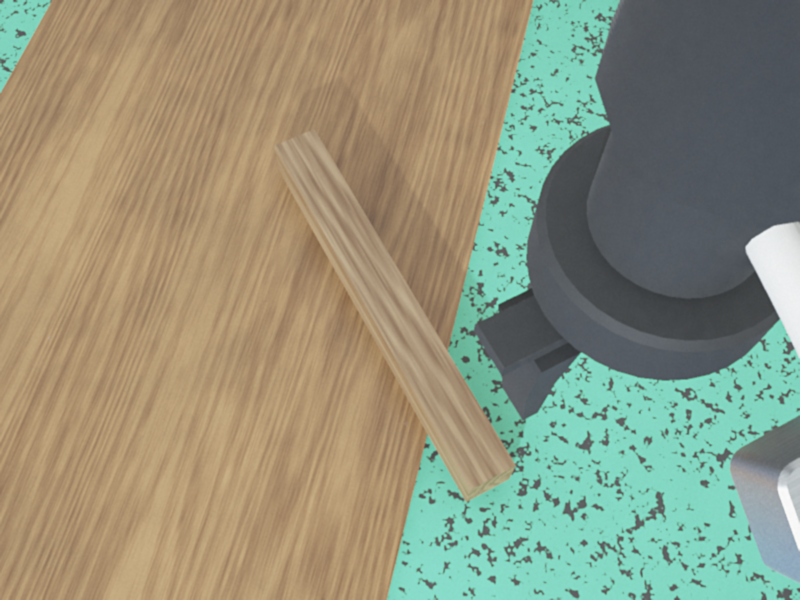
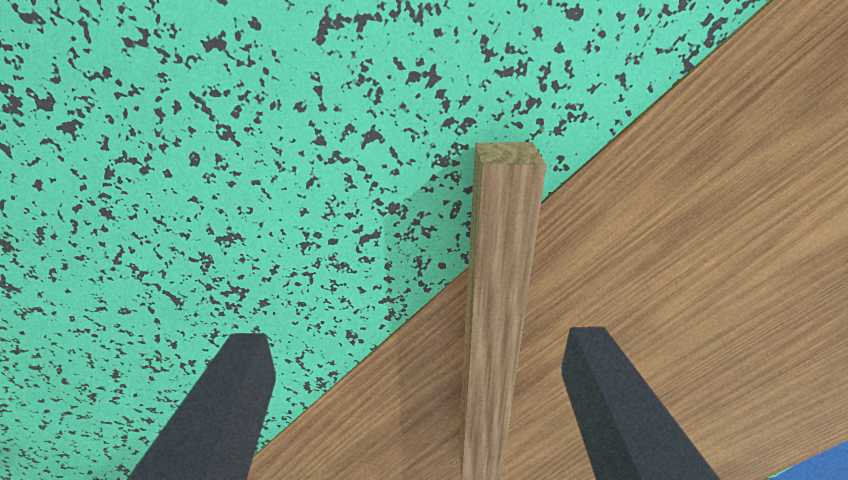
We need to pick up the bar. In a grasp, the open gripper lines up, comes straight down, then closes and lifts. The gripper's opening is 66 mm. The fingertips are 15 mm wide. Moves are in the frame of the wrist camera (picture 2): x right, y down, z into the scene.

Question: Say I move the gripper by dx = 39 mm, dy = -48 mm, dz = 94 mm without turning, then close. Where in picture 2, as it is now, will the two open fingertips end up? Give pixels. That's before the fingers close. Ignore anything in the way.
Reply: [434, 187] and [587, 185]

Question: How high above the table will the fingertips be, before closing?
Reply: 18 mm

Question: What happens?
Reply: It's held firmly, and lifts cleanly.
